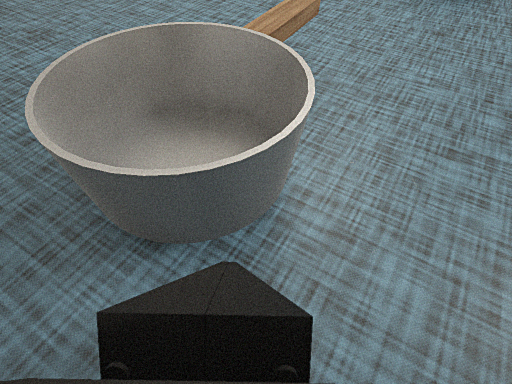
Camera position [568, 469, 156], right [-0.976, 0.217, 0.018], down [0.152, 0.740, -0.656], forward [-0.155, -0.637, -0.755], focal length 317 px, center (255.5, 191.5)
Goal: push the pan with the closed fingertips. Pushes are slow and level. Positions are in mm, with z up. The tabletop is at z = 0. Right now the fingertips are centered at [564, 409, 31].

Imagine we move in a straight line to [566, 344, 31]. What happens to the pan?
It slides along with almost no turn.

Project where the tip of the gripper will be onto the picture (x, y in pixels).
[205, 170]

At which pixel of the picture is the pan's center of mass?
[193, 130]

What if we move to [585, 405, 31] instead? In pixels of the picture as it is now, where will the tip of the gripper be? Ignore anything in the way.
[175, 278]

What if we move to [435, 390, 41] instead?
[477, 185]
